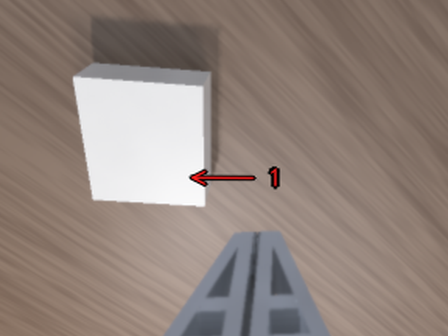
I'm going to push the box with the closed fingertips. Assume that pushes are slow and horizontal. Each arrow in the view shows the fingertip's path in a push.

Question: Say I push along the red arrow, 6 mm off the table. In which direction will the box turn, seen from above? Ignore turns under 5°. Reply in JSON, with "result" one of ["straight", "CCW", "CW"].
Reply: {"result": "CW"}

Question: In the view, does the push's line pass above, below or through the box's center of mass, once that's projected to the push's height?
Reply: Below it

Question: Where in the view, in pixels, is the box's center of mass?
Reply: [150, 136]

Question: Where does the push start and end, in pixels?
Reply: From [253, 178] to [192, 177]
